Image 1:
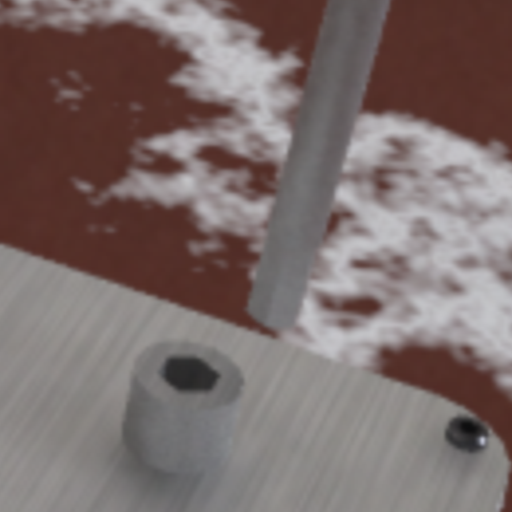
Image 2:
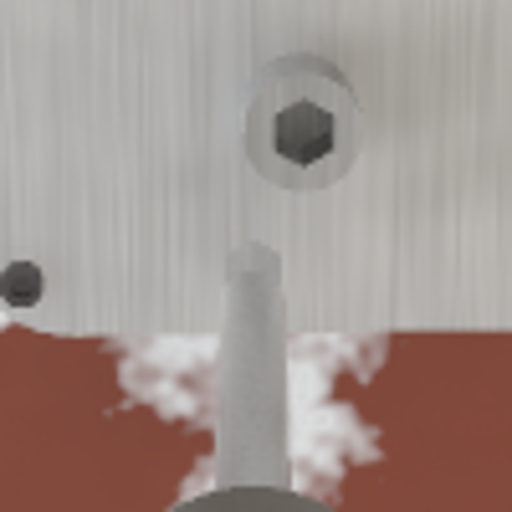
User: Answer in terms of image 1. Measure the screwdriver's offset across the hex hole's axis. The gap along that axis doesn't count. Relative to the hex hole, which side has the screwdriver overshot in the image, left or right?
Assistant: Right
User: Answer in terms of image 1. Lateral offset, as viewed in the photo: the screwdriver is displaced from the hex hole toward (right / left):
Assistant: Right
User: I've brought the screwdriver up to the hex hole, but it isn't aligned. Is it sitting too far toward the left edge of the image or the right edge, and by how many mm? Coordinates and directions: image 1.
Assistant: The right edge, 6.9 mm
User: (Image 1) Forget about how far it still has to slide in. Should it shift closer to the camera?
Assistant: Yes
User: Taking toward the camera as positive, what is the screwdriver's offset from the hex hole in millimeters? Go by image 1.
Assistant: -11.1 mm
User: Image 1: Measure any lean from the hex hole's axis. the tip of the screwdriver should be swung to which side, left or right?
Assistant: right
